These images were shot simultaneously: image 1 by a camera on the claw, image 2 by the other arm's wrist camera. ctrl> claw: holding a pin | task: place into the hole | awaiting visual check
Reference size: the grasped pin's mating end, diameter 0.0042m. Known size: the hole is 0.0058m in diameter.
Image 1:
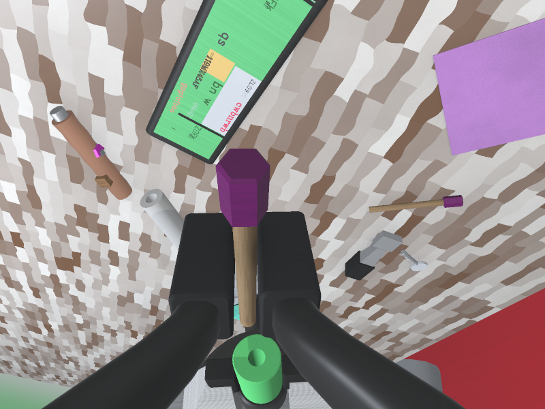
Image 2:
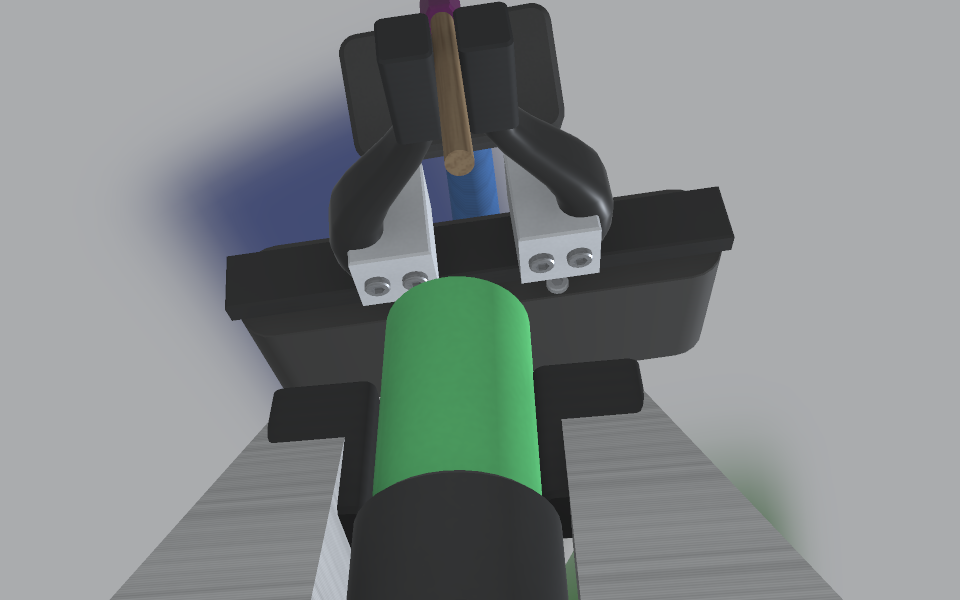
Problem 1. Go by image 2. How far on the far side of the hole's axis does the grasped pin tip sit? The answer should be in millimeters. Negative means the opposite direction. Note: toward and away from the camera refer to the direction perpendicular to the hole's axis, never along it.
2
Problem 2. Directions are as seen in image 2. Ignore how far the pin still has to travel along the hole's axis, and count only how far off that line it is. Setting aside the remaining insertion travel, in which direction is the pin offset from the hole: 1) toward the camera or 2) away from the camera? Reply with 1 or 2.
2
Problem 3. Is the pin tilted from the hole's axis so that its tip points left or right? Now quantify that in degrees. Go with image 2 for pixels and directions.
Right, 4°
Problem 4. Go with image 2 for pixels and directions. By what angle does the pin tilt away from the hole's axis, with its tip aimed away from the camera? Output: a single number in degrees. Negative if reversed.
-4
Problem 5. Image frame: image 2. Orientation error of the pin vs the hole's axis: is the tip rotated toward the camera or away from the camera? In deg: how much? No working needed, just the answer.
Toward, 4°
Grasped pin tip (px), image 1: [247, 319]
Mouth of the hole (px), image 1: [256, 357]
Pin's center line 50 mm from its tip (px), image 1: [244, 203]
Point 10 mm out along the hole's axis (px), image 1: [254, 346]
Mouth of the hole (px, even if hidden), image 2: [457, 326]
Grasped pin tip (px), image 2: [459, 163]
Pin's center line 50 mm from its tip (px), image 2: [441, 18]
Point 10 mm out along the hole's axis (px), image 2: [458, 267]
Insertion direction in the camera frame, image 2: [0.02, 0.69, -0.72]
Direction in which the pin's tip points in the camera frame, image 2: [0.08, 0.64, -0.77]
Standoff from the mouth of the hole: 34 mm
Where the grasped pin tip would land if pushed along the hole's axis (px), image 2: [459, 336]
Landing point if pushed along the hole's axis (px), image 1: [256, 362]
